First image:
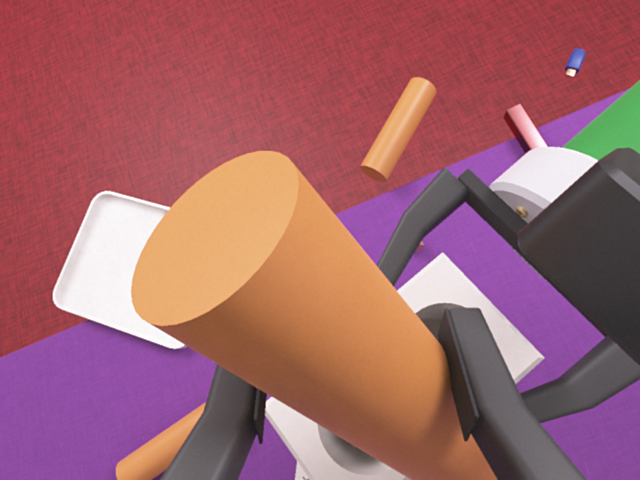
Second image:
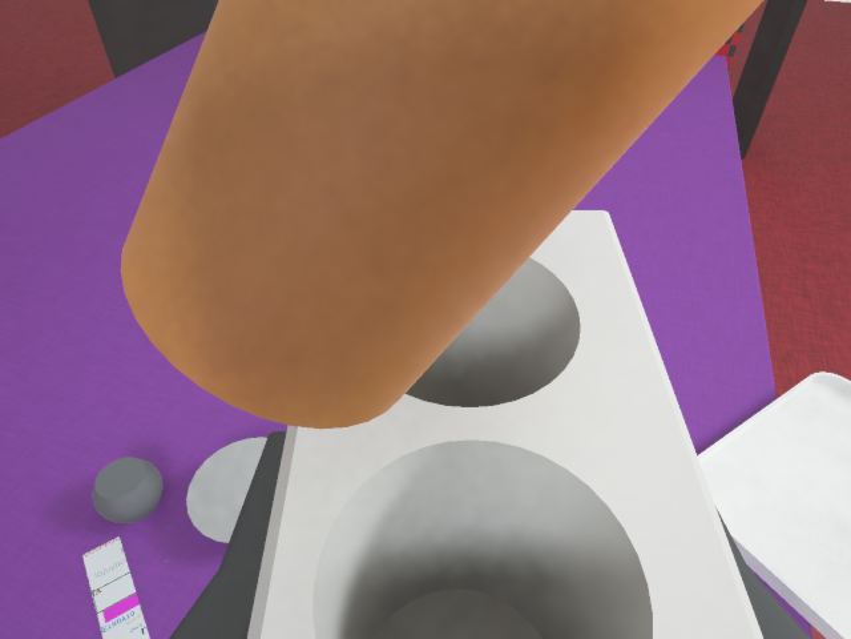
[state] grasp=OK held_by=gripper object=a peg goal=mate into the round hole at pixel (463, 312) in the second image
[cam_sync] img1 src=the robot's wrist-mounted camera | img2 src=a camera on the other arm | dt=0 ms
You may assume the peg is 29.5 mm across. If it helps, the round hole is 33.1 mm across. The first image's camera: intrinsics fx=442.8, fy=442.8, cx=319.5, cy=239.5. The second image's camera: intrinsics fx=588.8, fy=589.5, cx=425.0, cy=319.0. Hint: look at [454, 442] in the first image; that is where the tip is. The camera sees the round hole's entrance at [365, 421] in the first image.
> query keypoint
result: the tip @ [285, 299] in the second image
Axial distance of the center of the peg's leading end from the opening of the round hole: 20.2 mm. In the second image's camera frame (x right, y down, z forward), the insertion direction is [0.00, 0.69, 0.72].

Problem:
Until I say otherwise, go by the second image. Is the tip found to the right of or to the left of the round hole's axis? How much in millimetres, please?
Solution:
Left, 20 mm
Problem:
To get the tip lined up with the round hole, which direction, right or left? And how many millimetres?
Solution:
Right, 20 mm
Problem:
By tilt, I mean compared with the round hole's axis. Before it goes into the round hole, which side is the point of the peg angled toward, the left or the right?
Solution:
It's angled toward the left.
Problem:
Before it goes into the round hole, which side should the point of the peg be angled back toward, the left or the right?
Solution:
It should be angled back toward the right.
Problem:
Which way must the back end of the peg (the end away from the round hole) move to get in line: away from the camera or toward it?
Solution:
Toward it
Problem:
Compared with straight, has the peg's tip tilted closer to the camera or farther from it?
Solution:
Closer to the camera.
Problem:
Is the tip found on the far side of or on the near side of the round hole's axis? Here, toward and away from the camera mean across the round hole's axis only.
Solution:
Near side
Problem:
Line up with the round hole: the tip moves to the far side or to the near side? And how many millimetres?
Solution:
Far side, 17 mm
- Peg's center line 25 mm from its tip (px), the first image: [422, 414]
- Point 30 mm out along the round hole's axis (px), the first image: [362, 432]
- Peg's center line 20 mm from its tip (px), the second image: [392, 131]
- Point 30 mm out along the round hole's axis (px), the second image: [476, 115]
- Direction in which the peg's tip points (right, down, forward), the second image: [-0.55, 0.65, 0.53]
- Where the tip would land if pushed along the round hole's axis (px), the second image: [314, 418]
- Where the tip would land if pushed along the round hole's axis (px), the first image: [444, 433]
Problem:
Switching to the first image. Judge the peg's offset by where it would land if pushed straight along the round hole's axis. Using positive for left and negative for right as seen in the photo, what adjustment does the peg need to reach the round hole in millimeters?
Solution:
+26 mm
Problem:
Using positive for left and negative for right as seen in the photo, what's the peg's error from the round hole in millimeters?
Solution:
-26 mm
